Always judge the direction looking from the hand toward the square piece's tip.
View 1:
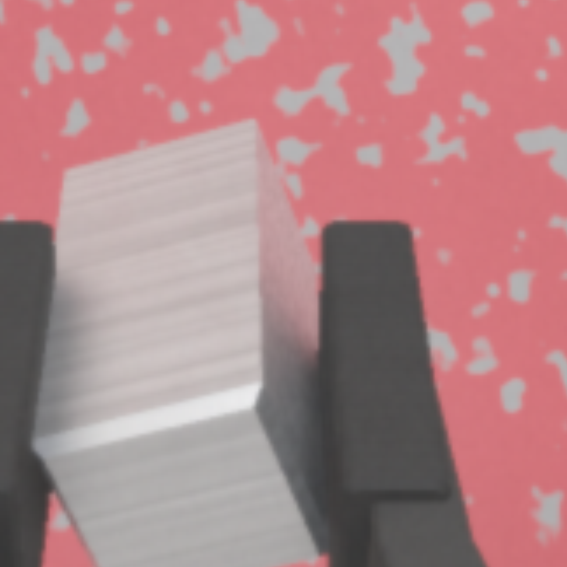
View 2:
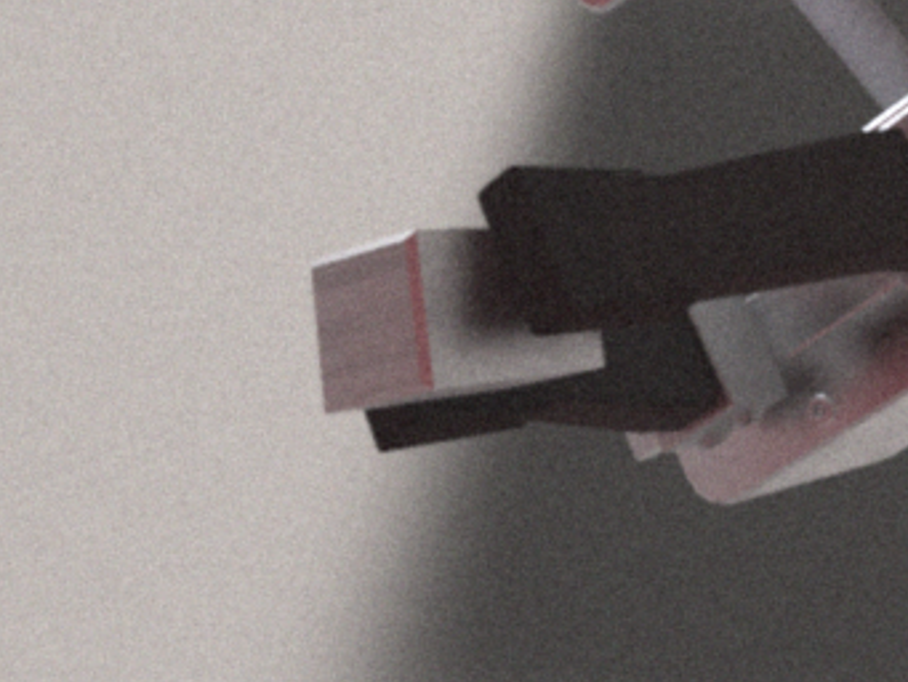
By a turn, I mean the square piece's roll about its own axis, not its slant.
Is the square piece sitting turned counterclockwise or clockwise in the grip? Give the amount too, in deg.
19 degrees counterclockwise
